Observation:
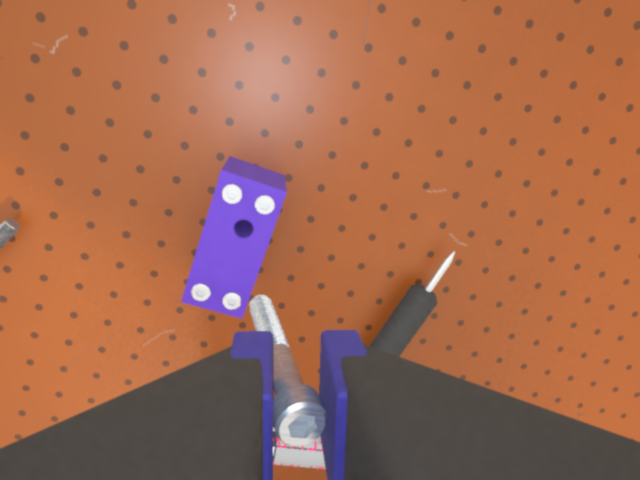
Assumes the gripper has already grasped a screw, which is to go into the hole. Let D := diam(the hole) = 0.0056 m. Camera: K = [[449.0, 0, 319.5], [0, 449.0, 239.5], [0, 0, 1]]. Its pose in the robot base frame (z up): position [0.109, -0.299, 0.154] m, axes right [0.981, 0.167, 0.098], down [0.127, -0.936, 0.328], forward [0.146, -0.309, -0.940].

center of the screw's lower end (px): (260,304)
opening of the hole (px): (243,229)
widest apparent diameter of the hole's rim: 19 px
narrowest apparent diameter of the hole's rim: 18 px
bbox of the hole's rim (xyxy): [234, 220, 253, 238]
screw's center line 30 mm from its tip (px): (290,390)
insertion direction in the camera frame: [-0.10, -0.33, 0.94]
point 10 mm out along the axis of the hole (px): (241,240)
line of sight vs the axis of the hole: 18 degrees
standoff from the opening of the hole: 39 mm
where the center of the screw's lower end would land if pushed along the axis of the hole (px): (263,244)
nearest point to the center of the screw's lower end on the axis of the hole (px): (232,285)
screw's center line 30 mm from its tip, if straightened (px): (255,393)

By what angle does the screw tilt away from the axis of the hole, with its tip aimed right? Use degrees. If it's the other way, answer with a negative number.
-10

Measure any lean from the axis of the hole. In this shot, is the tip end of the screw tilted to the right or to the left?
It's tilted to the left.

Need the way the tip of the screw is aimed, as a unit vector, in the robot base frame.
[-0.18, -0.02, -0.98]

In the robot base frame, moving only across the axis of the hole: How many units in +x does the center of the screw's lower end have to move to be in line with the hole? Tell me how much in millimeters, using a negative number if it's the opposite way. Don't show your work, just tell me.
-6

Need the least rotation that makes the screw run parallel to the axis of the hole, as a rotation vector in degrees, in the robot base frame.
[1, -10, 0]

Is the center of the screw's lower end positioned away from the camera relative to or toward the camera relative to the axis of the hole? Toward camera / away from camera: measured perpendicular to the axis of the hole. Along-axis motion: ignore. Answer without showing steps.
away

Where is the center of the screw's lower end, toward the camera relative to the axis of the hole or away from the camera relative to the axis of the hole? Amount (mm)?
away, 4 mm
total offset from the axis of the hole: 8 mm
